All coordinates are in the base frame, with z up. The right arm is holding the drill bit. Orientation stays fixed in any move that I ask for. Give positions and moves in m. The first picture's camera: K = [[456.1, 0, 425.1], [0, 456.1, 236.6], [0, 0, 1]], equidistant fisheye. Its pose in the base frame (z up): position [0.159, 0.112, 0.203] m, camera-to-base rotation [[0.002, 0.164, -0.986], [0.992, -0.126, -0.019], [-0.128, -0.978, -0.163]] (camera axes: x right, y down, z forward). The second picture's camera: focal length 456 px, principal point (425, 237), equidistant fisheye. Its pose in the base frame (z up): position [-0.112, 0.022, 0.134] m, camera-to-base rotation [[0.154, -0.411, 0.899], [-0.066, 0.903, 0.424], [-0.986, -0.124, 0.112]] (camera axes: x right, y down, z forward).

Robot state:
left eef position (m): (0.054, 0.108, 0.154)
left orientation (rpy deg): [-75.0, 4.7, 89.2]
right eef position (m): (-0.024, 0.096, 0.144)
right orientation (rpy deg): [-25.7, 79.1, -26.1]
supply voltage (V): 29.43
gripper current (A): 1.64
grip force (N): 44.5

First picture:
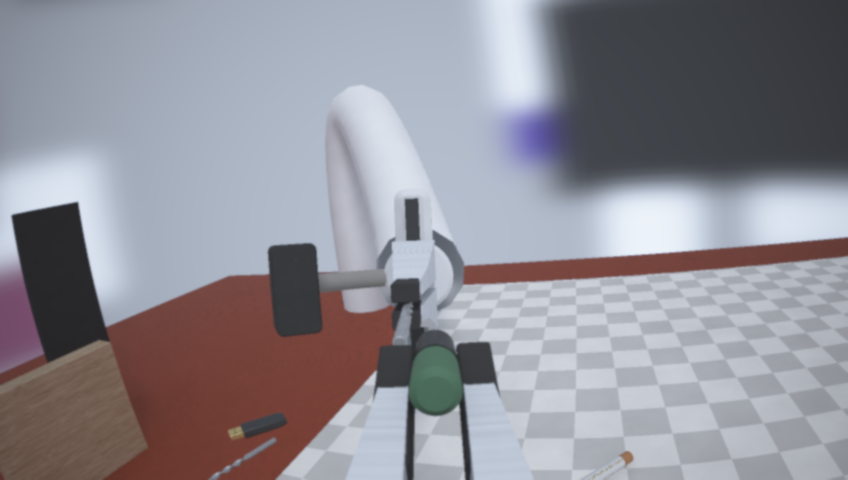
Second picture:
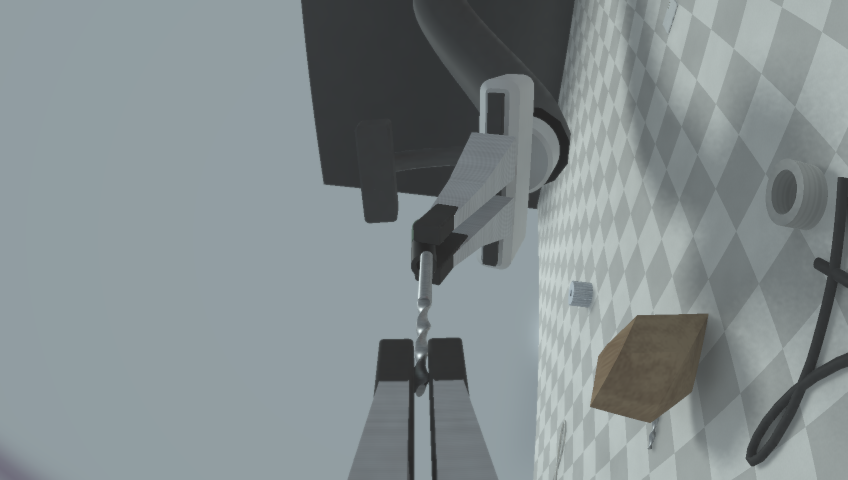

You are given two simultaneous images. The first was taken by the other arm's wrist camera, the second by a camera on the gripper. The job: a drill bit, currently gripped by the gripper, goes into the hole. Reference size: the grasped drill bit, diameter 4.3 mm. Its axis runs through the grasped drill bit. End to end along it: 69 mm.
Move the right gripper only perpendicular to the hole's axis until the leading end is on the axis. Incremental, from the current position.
(0.000, 0.011, 0.000)
